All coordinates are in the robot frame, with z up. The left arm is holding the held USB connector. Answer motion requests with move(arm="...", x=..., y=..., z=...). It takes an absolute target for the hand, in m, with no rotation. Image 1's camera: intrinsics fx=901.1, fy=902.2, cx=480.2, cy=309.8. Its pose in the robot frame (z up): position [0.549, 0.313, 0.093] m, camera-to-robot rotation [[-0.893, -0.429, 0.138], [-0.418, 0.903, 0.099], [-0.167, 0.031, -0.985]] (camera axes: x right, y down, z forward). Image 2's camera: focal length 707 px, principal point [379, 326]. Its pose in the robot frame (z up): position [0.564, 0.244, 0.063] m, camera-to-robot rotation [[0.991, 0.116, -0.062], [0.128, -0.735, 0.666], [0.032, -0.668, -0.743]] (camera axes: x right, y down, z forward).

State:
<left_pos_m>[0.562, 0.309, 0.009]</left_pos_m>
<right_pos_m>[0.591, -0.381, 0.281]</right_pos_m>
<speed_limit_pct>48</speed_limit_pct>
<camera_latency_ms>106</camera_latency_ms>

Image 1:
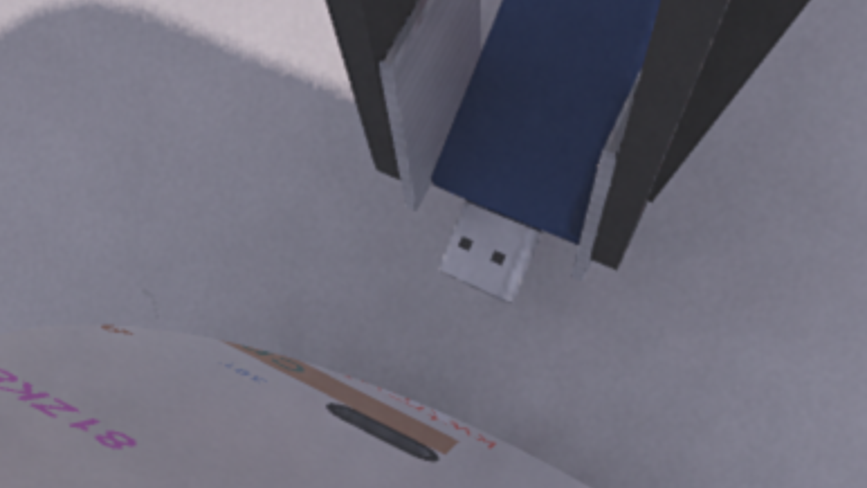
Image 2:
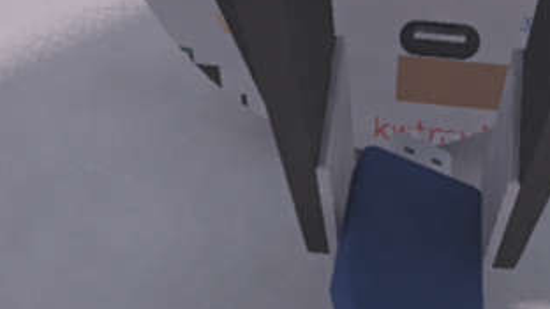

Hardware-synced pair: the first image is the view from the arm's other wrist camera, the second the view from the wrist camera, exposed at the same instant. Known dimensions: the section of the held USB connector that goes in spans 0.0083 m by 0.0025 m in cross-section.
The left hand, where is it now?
[0.562, 0.309, 0.009]
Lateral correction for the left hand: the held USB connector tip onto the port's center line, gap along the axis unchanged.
move(arm="left", x=0.563, y=0.309, z=0.016)
